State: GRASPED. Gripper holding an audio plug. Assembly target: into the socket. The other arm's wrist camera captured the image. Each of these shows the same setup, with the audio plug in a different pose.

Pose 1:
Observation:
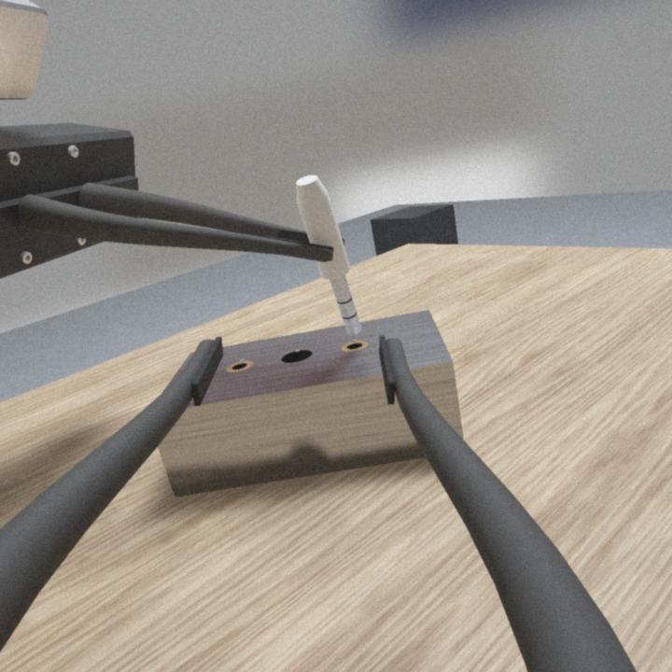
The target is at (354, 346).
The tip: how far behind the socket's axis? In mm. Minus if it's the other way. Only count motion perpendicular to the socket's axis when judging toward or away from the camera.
-4.1

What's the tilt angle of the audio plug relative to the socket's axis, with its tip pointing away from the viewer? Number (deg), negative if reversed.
16

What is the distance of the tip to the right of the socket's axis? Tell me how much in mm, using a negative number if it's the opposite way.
1.2
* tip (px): (354, 331)
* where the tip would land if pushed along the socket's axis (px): (358, 349)
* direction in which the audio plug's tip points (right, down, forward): [0.27, 0.78, 0.57]

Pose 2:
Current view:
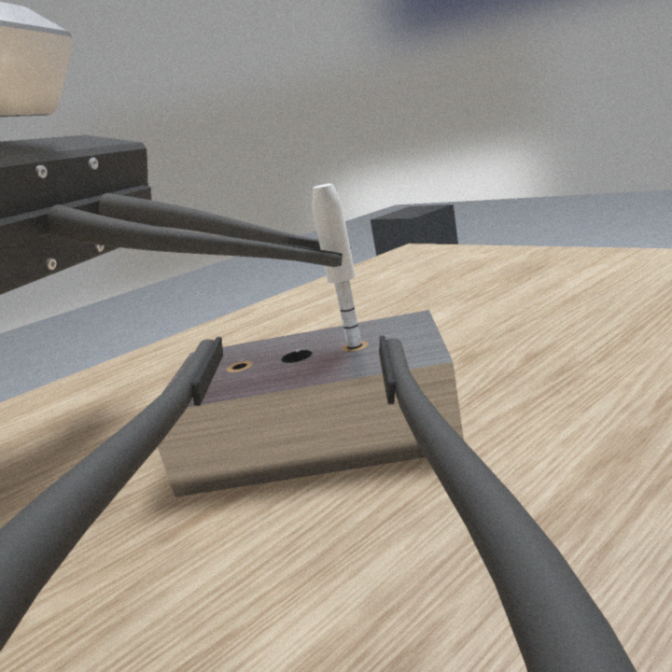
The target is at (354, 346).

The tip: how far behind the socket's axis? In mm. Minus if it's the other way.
0.0

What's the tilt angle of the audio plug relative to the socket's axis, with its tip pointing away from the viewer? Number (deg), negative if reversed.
0

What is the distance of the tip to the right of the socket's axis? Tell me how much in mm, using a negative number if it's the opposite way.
0.0
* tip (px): (354, 345)
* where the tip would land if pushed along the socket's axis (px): (354, 346)
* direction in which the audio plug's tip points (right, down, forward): [0.19, 0.93, 0.33]

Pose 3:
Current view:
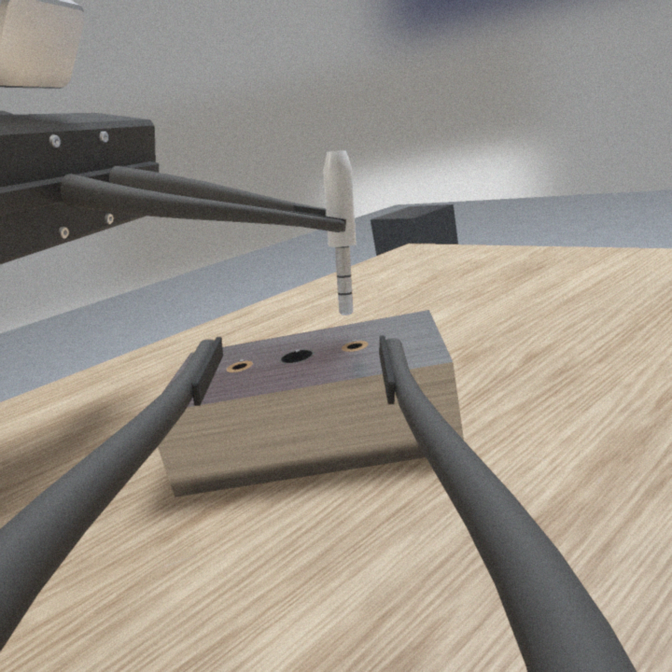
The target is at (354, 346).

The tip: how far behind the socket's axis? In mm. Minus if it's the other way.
9.0

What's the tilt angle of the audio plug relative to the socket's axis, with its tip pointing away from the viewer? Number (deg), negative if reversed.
-4

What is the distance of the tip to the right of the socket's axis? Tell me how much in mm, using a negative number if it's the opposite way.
-0.9
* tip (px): (346, 314)
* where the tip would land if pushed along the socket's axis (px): (351, 339)
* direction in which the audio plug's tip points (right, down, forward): [0.06, 0.97, 0.25]

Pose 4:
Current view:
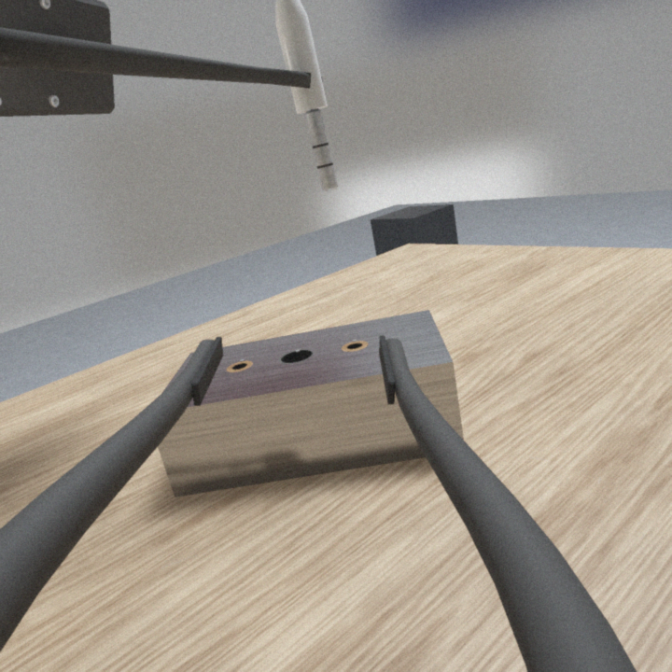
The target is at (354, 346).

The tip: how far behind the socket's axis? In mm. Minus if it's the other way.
0.3

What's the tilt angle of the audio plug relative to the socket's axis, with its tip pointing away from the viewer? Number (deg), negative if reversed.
0

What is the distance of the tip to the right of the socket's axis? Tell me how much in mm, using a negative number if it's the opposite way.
2.6
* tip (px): (330, 190)
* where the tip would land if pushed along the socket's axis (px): (360, 344)
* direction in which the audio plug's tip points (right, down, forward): [0.23, 0.92, 0.32]

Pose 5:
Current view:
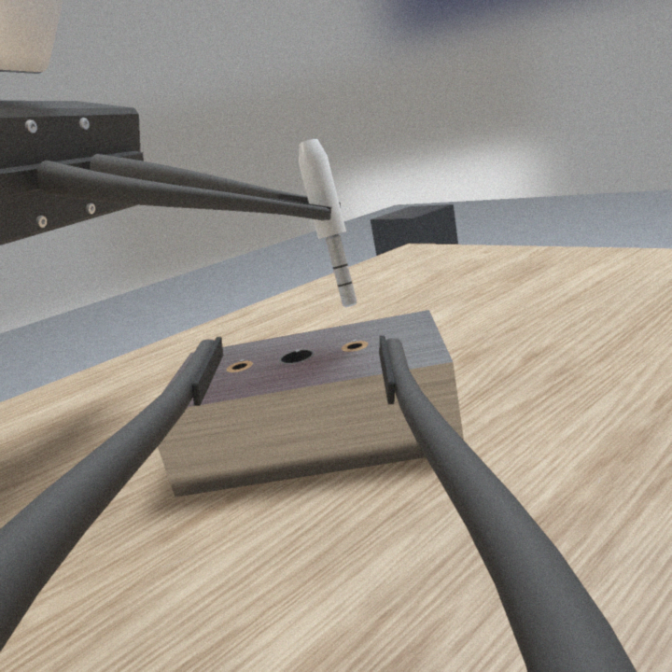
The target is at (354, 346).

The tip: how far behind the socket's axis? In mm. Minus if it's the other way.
-0.3

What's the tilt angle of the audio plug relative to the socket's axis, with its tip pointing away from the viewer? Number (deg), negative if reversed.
-10

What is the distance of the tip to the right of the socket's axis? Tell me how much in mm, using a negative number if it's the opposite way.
1.5
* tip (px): (350, 305)
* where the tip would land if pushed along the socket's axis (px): (358, 345)
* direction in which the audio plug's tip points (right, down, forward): [0.25, 0.95, 0.16]

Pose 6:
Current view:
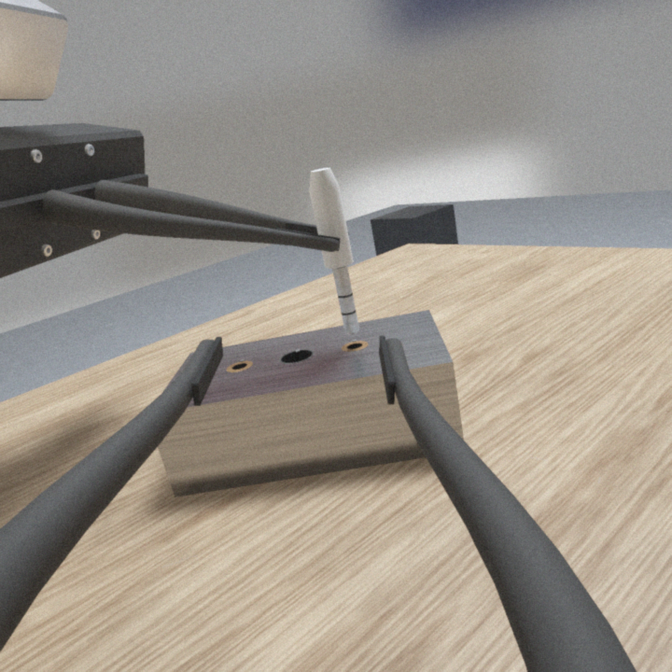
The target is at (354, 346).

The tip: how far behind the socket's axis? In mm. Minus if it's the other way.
0.0

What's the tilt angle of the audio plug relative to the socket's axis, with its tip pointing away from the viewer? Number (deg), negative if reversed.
0

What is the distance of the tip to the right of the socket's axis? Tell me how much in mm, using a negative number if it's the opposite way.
0.3
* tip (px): (352, 332)
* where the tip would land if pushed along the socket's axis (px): (355, 346)
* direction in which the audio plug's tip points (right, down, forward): [0.19, 0.92, 0.33]

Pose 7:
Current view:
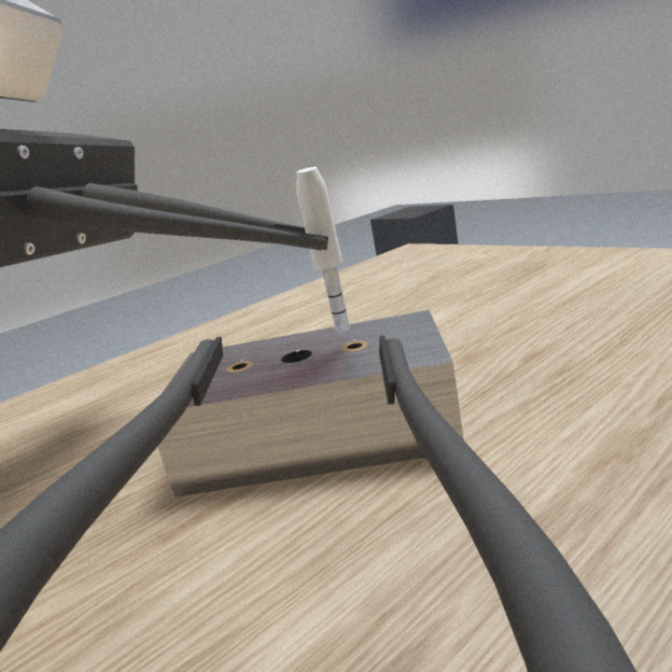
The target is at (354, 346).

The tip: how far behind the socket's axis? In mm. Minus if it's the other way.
0.8

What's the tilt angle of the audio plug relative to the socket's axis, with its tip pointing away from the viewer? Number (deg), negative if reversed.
5

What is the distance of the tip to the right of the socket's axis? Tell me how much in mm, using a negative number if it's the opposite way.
-3.5
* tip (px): (343, 330)
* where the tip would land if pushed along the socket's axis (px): (346, 347)
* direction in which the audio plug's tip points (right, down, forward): [0.21, 0.89, 0.40]

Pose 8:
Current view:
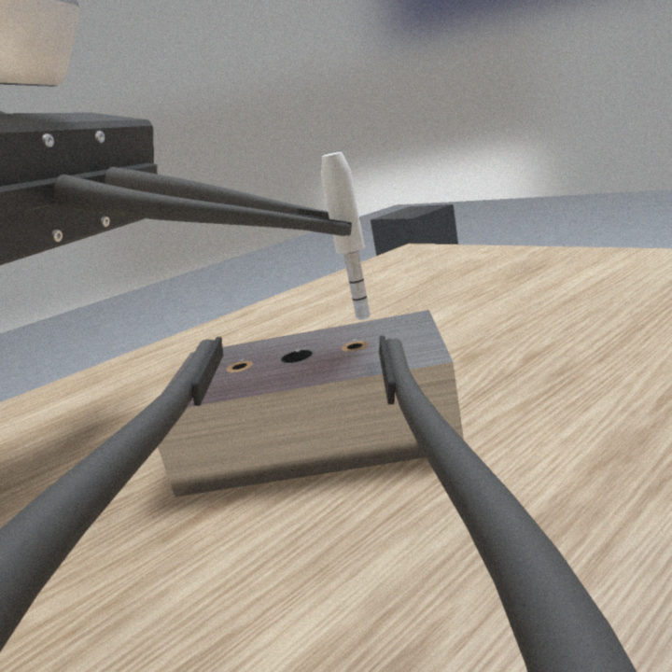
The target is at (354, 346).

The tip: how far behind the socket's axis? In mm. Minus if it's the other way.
2.0

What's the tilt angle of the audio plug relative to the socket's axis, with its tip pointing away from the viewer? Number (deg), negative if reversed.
1

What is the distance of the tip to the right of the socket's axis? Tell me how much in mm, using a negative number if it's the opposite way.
6.0
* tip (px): (363, 318)
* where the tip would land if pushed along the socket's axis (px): (368, 342)
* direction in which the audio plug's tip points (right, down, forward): [0.20, 0.92, 0.34]
